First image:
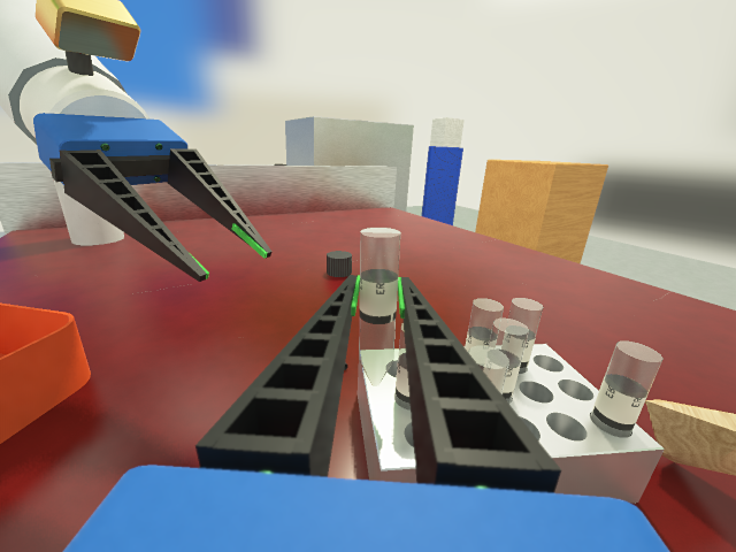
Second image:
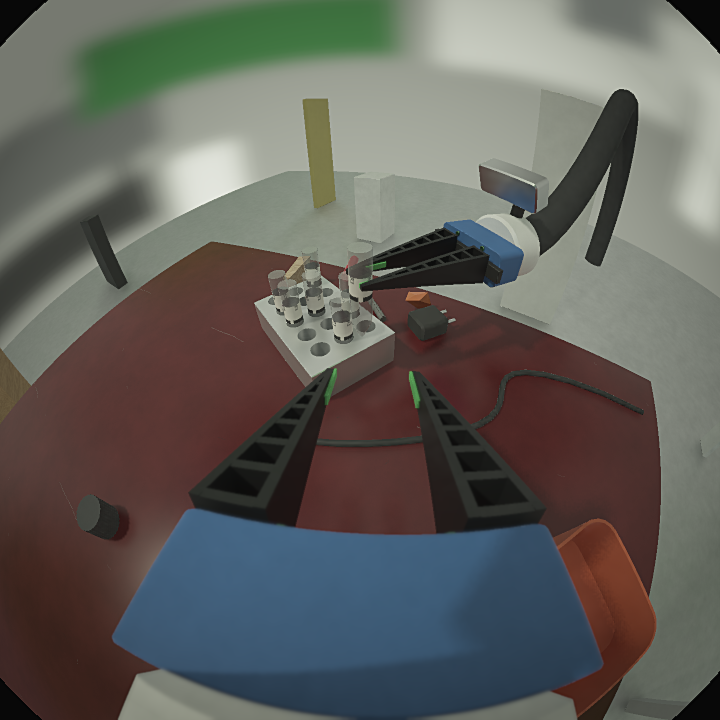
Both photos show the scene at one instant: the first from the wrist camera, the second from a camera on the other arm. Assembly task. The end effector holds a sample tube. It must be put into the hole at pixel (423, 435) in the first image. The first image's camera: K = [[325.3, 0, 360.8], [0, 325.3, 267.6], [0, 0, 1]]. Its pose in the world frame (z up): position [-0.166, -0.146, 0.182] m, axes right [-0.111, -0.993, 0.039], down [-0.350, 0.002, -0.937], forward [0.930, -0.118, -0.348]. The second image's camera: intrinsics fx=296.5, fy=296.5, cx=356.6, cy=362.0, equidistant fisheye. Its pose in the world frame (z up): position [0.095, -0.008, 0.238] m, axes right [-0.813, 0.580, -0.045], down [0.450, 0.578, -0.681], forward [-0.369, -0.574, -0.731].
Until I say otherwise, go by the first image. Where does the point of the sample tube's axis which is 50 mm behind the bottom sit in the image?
(378, 303)

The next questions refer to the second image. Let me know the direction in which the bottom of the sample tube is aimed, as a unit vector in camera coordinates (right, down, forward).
[0.03, 0.67, 0.75]

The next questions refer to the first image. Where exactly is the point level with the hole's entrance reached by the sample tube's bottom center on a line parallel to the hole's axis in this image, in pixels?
(373, 407)

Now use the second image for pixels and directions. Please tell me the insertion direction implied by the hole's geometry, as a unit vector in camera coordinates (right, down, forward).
[0.05, 0.68, 0.73]

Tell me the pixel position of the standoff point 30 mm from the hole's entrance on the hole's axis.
(365, 302)

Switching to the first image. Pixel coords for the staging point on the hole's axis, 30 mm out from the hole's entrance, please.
(429, 389)

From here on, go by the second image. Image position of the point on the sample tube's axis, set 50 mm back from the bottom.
(360, 288)

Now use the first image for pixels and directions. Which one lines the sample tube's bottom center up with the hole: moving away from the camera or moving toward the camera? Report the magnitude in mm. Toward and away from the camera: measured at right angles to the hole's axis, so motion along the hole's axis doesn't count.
toward, 14.0 mm

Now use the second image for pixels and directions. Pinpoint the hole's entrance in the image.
(365, 326)

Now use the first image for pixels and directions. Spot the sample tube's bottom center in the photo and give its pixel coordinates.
(375, 383)

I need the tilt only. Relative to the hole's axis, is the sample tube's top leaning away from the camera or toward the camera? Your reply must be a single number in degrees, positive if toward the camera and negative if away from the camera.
1

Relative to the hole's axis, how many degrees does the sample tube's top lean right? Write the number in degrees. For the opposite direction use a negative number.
-1

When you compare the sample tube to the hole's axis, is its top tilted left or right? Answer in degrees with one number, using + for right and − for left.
-1

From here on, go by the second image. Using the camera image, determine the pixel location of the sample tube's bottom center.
(361, 334)

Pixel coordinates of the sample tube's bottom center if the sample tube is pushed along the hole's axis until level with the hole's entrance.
(362, 347)
